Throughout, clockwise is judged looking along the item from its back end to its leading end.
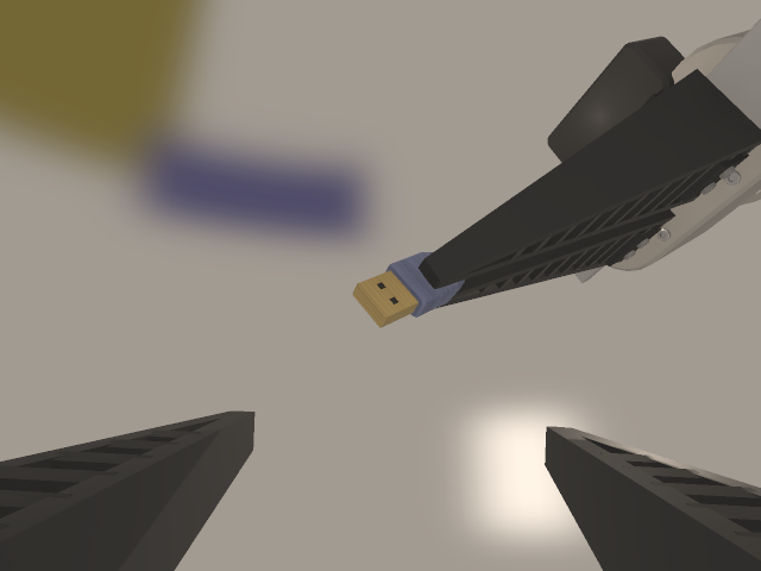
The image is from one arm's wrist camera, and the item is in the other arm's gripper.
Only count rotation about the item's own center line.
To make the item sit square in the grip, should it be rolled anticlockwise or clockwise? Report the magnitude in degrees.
Anticlockwise, 8 degrees
